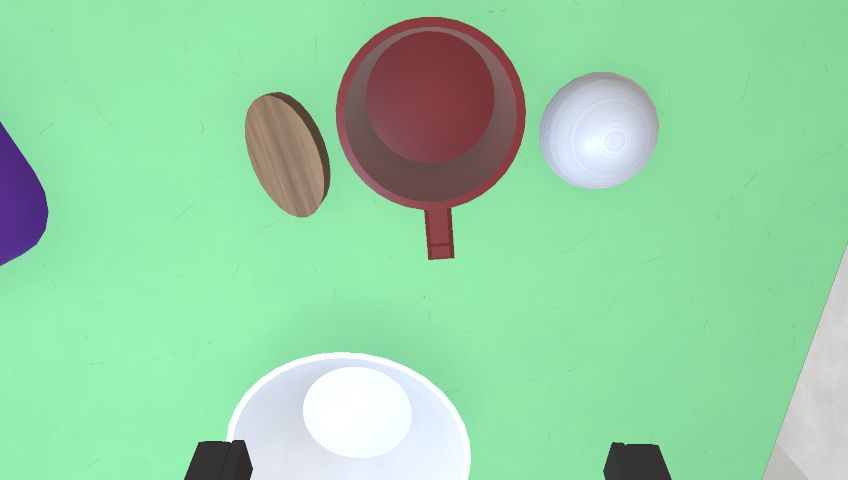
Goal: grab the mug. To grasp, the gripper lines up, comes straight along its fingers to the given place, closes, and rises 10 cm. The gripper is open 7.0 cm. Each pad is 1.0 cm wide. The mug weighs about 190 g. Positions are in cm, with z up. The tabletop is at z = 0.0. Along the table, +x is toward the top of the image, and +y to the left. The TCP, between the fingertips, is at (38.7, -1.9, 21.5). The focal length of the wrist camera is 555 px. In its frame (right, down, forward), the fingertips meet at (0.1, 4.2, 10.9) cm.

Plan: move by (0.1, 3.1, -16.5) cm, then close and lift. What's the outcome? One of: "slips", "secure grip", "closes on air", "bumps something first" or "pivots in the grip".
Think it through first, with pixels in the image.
Open fingertips: (290, 209) and (437, 210)
Their height above the table: 5.0 cm
Way in: a finger hits the mug at (439, 242).
Answer: bumps something first

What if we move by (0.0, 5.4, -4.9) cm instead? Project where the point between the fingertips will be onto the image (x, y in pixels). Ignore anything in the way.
(234, 332)

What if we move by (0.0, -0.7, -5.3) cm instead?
(452, 325)
